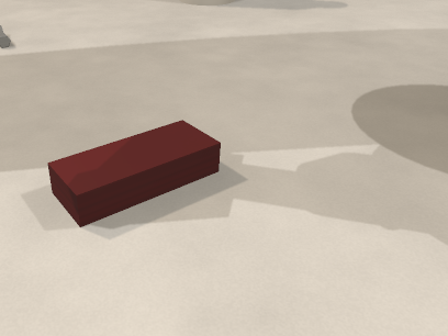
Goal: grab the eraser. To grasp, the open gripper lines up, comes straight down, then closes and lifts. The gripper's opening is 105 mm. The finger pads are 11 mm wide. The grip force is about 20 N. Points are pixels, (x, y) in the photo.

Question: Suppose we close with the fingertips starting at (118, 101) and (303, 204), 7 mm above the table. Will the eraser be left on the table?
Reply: No
